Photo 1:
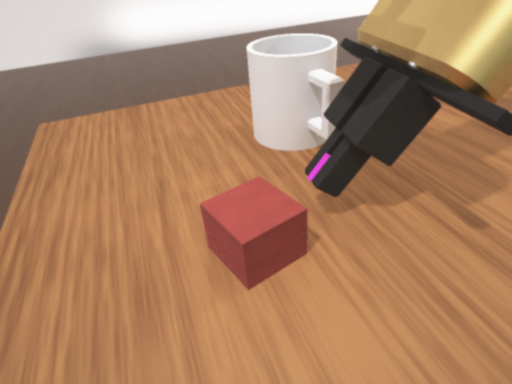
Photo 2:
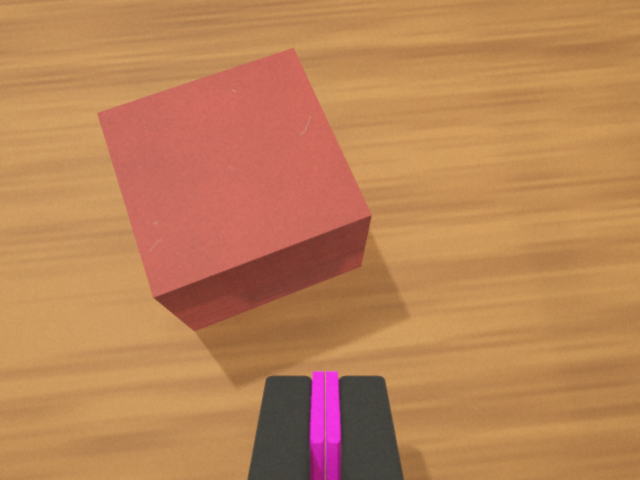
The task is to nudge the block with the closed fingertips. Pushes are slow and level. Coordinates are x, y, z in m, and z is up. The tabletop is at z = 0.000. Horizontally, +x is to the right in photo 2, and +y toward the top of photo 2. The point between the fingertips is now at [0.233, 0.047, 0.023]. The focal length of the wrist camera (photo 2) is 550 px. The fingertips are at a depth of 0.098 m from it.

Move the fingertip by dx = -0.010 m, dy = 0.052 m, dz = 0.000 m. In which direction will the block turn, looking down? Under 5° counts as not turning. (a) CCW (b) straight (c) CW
a
